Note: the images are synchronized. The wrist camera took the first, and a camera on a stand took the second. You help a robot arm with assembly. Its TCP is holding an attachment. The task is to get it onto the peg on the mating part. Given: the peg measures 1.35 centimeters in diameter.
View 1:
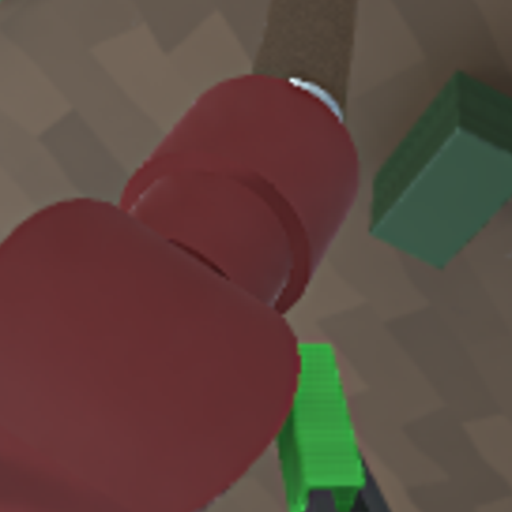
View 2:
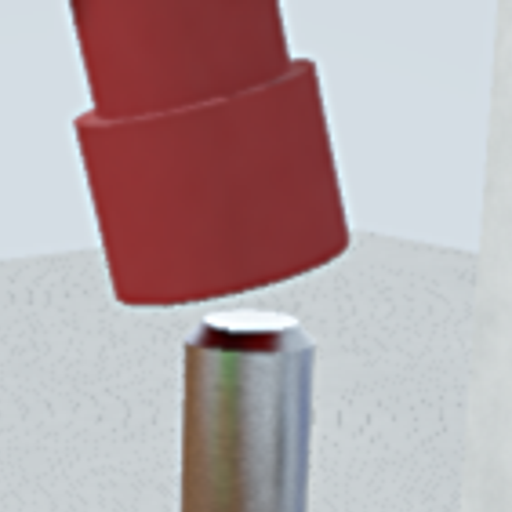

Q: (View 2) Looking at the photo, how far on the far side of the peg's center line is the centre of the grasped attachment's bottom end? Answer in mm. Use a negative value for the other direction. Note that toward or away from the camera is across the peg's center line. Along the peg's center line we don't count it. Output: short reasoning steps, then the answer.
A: View 2: leading end at [232, 271], peg at [250, 320]
View 1: leading end at [266, 165], peg at [288, 137]
Let g be the gap along the axis, d the offset away from view 2's camera, and s the offset to the right in view 2
s ≈ -2.0 mm
In view 2 it looks 4.7 mm out along the axis: 0.98 g + 0.19 d = 4.7
In view 1 it looks 3.8 mm out along the axis: 0.52 g - 0.85 d + 0.01 s = 3.8
Solving: g = 5.1 mm, d = -1.4 mm
Answer: -1.4

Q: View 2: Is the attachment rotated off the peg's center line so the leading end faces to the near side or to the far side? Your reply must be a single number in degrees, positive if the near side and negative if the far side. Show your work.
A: If it were straight, the attachment would be seen about 80° from end-on
It's seen about 79° from end-on
Its rear end leans 80 - 79 = 1° to the near side, so its leading end points to the far side
Answer: -1

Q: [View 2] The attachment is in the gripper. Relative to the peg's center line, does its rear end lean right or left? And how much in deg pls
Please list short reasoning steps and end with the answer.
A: Leading end at [232, 271]
20 mm back along its center line: [188, 68]
If it were straight, that would be at [239, 62]
The difference has a component of 51.0 px left
At about 10.28 px/mm, that's 51.0 / 10.28 = 5.0 mm
Its rear end leans asin(5.0 / 20) = 14° that way, so its leading end points right
Answer: 14 deg left

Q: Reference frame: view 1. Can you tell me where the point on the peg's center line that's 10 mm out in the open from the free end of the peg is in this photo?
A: [279, 181]

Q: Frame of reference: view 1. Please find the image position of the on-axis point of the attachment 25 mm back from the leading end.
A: [184, 282]

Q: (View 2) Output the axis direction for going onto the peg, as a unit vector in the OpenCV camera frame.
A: [-0.02, 0.91, 0.40]

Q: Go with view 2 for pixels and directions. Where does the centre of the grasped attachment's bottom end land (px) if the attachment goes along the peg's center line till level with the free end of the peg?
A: [230, 322]

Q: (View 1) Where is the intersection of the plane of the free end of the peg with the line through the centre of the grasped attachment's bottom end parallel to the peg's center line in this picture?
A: [271, 144]

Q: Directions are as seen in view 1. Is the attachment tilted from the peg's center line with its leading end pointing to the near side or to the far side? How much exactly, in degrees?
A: 1 deg to the near side

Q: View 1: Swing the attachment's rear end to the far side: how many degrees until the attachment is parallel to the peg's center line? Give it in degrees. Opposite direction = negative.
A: -1
